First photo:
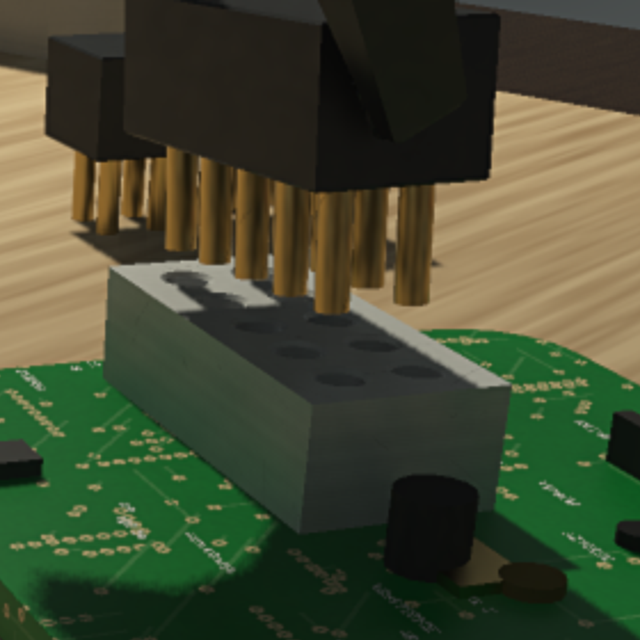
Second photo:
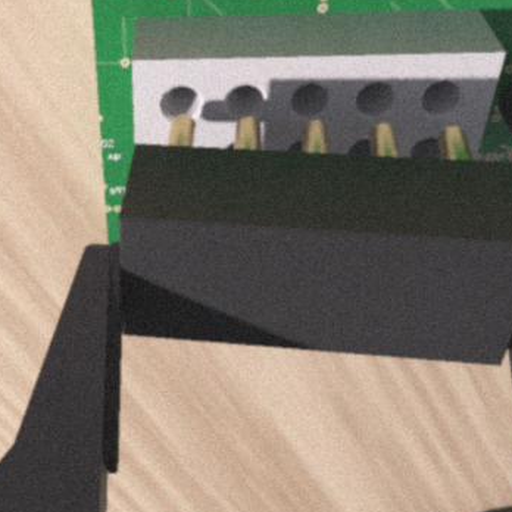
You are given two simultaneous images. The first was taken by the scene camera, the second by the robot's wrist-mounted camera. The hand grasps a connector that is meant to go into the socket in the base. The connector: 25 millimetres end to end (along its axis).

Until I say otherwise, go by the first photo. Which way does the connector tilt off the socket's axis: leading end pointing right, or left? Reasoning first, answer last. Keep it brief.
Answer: Leading end at [288, 273]
20 mm back along its center line: [296, 58]
If it were straight, that would be at [308, 61]
The difference has a component of 12.8 px left
At about 10.93 px/mm, that's 12.8 / 10.93 = 1.2 mm
Its tail end leans asin(1.2 / 20) = 3° that way, so its leading end points right
Final answer: right
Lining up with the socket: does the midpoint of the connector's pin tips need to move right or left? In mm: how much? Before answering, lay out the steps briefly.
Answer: Leading end at [288, 273], socket at [295, 321]
Gap along the axis ≈ 4.8 mm
Pushed straight in, it lands at [284, 322]
Its miss has a component of 11.1 px left
Scale that way ≈ 10.41 px/mm
Offset = 11.1 / 10.41 = 1.1 mm
Final answer: right, 1.1 mm
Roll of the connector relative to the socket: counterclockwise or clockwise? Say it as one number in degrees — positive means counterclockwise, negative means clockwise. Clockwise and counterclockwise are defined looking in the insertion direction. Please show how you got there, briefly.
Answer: Across its leading end, its midline runs from [236, 278] to [339, 269]
Matched to the socket, that would run from [237, 278] to [339, 268]
So it's rolled about 1° clockwise
Final answer: -1
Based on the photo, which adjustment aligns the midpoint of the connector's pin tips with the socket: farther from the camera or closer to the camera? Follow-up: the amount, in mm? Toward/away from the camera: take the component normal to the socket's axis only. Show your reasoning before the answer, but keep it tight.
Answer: The first photo: leading end at [288, 273], socket at [295, 321]
The second photo: leading end at [310, 158], socket at [306, 129]
Let g be the gap along the axis, d the offset away from the first photo's camera, and s the offset to the right in the first photo
s ≈ -1.1 mm
In the first photo it looks 4.4 mm out along the axis: 0.96 g + 0.29 d = 4.4
In the second photo it looks 3.6 mm out along the axis: 0.53 g - 0.6 d - 0.59 s = 3.6
Solving: g = 4.8 mm, d = -0.7 mm
Final answer: farther, 0.7 mm
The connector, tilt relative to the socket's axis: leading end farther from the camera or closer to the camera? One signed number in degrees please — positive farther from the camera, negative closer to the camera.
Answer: -4
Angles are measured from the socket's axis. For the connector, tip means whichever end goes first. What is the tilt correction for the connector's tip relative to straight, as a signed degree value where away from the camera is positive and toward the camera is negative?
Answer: +4°
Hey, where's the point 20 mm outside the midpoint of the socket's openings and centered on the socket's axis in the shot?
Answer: [315, 113]
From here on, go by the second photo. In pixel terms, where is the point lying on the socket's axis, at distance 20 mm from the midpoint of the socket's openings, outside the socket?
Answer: [328, 225]
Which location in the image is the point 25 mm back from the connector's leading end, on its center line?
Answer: [316, 294]
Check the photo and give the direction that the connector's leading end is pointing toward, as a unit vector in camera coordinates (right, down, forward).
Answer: [0.15, -0.68, 0.72]
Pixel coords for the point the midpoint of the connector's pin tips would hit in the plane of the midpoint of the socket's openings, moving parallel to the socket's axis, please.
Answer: [306, 138]
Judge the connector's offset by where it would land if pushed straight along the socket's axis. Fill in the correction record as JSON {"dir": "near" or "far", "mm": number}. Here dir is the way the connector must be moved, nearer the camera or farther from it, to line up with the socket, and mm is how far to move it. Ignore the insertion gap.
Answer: {"dir": "near", "mm": 1.2}
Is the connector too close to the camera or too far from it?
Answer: Too far
